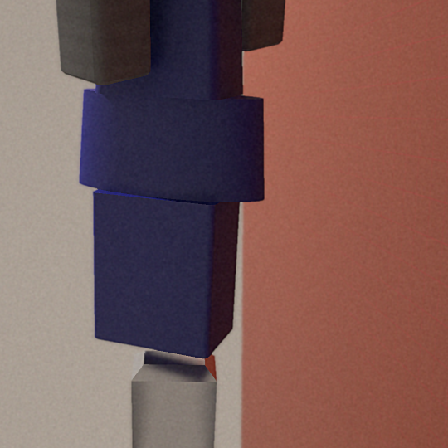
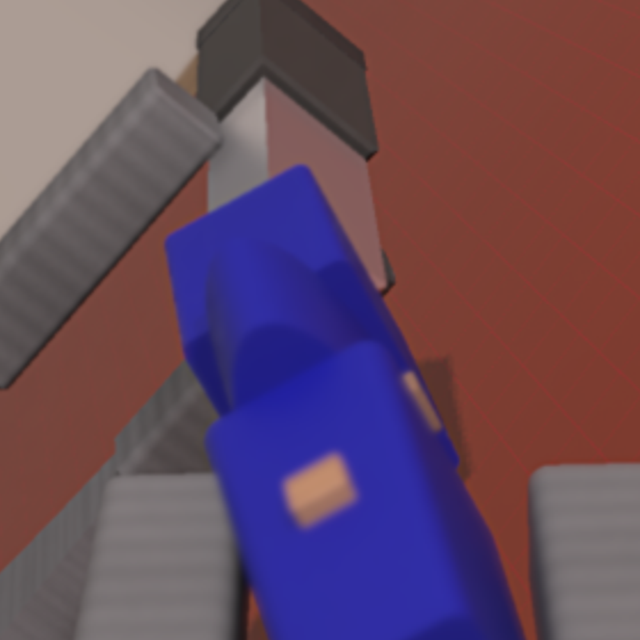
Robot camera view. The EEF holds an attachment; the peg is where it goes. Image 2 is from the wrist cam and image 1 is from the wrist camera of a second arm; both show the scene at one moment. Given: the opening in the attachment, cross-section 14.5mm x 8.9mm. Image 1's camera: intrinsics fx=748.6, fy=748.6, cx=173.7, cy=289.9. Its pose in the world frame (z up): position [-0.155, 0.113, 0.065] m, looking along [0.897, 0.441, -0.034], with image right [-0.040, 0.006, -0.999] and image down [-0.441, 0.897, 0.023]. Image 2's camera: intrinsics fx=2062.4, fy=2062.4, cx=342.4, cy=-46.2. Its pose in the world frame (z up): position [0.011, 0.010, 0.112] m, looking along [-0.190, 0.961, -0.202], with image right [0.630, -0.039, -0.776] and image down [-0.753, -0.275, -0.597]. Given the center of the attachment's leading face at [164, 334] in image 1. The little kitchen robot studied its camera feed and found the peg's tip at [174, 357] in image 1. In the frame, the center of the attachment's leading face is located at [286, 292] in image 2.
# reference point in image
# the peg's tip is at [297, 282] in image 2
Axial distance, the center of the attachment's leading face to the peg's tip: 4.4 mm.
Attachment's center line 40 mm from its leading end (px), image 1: [170, 82]
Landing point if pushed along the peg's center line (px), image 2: [284, 270]
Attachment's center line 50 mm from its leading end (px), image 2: [379, 579]
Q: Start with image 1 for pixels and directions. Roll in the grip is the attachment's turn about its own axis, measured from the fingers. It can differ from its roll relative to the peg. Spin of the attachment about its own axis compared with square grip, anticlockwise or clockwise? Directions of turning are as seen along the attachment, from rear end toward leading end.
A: Anticlockwise
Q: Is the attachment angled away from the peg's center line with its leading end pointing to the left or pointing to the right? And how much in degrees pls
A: Left, 0.8°
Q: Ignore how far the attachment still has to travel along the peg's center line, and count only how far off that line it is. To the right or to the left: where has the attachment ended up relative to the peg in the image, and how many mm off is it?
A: To the left, 1.6 mm
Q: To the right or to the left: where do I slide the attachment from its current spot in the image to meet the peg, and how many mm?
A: To the right, 1.6 mm
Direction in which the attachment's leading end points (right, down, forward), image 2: [-0.14, -0.20, 0.97]
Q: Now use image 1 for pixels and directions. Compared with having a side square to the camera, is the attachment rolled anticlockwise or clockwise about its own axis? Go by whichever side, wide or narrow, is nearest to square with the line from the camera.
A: Clockwise
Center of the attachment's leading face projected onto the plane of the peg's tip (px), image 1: [164, 357]
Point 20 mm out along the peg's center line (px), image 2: [305, 392]
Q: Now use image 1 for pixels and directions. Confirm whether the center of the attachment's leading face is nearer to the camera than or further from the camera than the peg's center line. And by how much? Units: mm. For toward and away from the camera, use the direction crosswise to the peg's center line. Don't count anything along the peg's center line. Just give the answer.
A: Further, 0.1 mm
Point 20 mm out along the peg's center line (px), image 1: [175, 247]
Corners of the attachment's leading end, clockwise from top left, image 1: [91, 339], [128, 311], [234, 328], [207, 360]
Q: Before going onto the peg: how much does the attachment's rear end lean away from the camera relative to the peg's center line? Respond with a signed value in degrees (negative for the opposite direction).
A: 7.1
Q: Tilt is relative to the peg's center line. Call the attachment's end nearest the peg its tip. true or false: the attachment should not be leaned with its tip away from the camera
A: false
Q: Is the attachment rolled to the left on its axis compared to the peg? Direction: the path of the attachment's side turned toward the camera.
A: Yes
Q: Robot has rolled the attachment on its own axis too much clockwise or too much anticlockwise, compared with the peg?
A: clockwise
